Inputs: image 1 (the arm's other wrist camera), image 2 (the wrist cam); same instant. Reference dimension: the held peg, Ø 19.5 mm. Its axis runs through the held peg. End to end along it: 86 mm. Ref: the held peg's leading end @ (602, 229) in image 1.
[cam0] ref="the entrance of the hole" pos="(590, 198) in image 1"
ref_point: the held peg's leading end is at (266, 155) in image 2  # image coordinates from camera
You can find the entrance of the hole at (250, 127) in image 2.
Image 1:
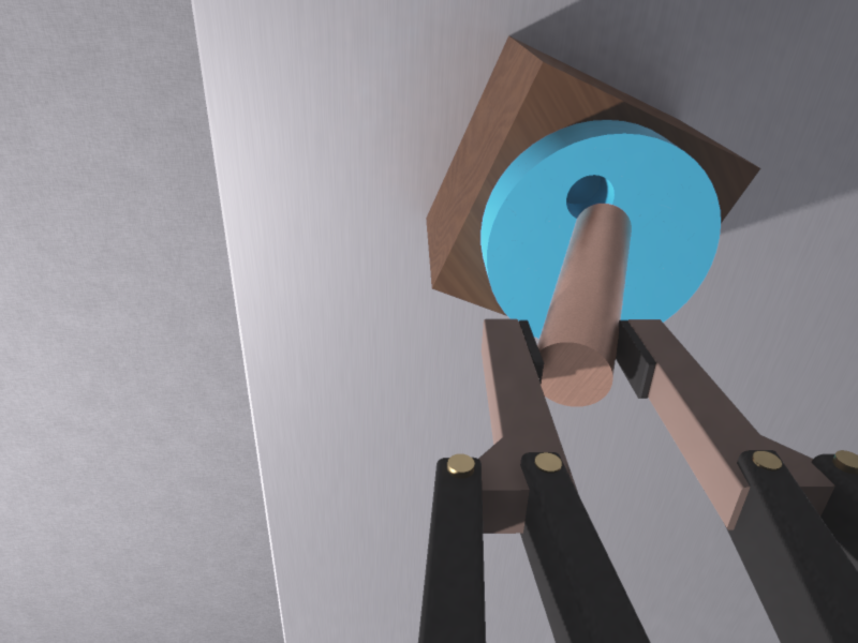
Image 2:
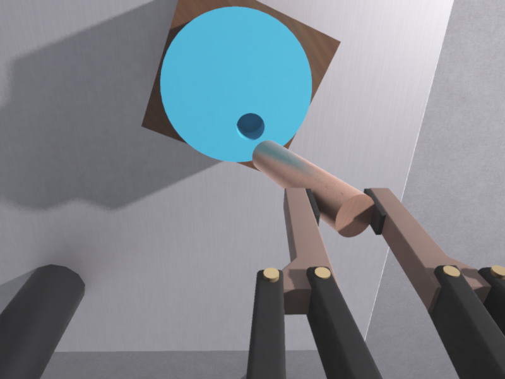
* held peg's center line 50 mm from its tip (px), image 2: (309, 184)

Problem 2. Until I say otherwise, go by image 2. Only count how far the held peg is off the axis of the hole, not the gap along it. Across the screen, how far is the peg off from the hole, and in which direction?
7.5 mm to the right

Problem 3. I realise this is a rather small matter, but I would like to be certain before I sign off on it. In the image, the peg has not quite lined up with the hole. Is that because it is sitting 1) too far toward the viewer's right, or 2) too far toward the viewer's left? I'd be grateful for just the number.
1

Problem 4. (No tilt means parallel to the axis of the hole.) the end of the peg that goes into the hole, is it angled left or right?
left
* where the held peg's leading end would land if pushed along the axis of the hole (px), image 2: (262, 133)
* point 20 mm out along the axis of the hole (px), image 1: (603, 216)
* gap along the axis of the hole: 4.50 cm
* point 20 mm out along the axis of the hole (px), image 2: (251, 135)

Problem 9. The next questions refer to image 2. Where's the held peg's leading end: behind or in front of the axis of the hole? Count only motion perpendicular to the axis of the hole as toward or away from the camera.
behind
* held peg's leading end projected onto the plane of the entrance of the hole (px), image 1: (572, 187)
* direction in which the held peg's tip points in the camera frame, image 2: [-0.39, -0.37, 0.84]
